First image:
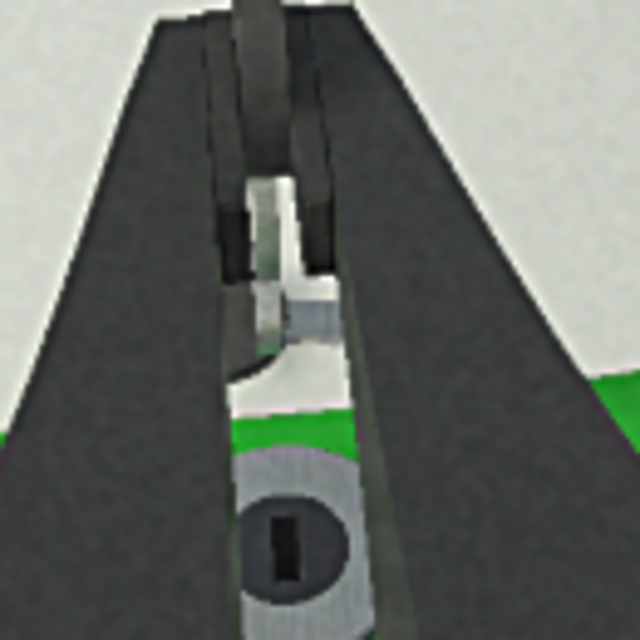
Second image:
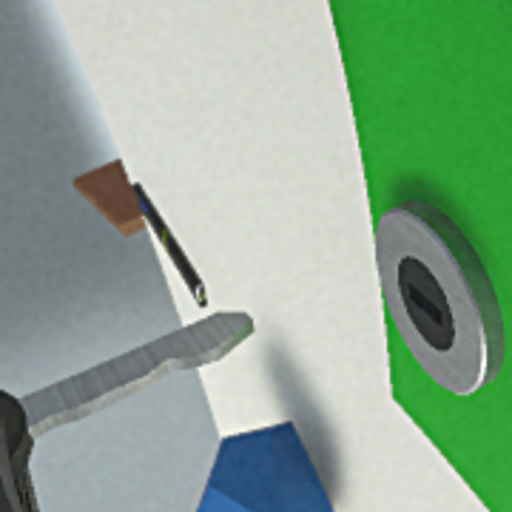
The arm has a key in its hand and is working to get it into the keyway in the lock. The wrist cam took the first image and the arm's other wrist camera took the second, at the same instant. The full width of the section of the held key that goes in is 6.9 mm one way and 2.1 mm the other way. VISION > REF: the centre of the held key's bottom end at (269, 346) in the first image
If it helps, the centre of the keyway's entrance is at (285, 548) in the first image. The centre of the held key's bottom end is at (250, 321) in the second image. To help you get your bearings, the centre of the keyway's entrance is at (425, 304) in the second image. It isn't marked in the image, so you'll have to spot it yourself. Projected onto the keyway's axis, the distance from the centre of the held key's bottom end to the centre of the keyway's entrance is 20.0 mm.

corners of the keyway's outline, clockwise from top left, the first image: (269, 517), (296, 515), (302, 580), (274, 582)
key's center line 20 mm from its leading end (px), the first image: (265, 221)
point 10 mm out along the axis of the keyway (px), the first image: (283, 506)
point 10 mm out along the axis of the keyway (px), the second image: (361, 337)
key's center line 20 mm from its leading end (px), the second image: (113, 382)
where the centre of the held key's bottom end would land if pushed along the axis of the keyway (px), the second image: (375, 260)
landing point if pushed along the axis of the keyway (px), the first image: (275, 445)
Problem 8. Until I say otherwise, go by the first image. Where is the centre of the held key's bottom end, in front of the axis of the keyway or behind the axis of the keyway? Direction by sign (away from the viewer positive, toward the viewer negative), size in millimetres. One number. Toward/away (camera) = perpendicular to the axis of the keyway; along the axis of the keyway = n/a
12.4
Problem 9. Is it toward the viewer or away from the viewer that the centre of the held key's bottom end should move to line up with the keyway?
toward
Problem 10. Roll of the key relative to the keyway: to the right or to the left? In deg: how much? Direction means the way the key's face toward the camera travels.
0.0°
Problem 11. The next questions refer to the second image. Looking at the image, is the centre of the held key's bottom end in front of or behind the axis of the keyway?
behind
